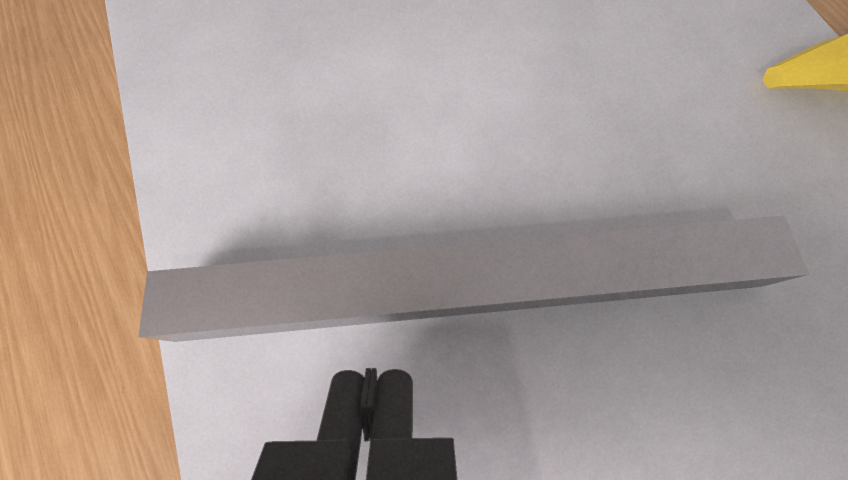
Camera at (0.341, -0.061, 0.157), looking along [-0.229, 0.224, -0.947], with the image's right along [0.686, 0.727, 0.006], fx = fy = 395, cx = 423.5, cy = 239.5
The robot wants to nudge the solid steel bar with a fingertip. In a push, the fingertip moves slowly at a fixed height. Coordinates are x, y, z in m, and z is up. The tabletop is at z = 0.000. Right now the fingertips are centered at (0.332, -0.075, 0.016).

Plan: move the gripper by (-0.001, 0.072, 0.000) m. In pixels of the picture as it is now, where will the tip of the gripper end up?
(516, 241)

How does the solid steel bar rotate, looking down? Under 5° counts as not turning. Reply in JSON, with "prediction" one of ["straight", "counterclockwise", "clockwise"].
{"prediction": "straight"}
